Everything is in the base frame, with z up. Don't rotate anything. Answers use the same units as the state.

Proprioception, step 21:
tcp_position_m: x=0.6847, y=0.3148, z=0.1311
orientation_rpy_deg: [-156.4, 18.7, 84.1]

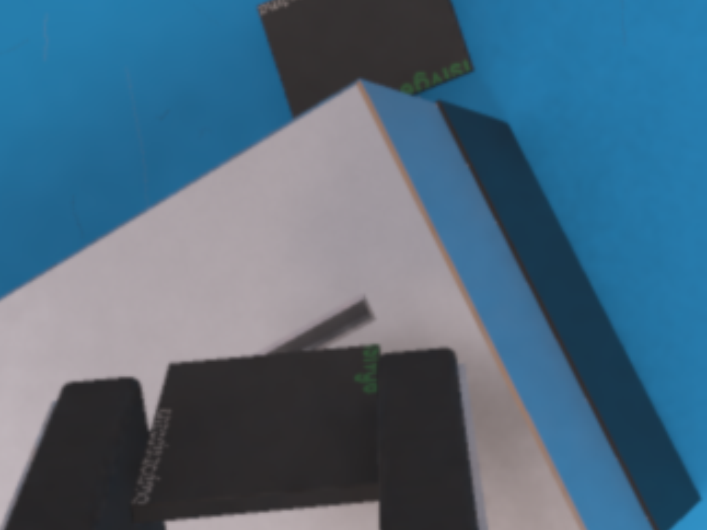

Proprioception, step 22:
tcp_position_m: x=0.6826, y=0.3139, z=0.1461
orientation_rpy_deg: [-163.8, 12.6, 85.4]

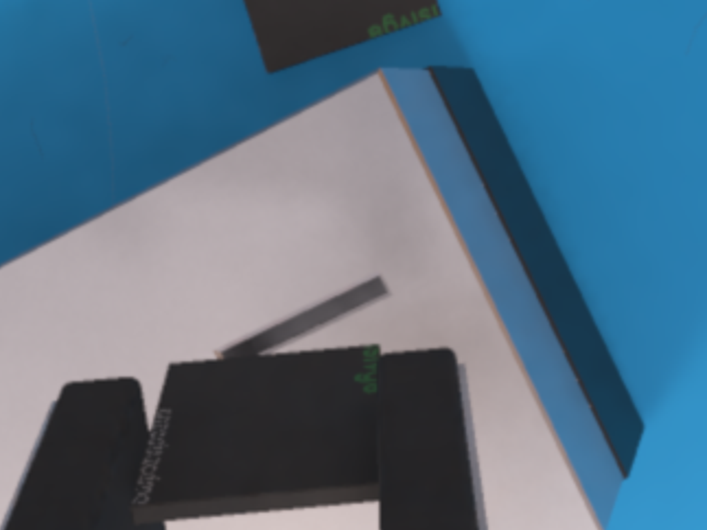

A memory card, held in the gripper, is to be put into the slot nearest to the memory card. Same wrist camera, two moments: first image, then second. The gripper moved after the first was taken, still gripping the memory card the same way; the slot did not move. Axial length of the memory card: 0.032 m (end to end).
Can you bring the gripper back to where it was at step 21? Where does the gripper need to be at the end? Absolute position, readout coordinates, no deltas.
x=0.6847, y=0.3148, z=0.1311
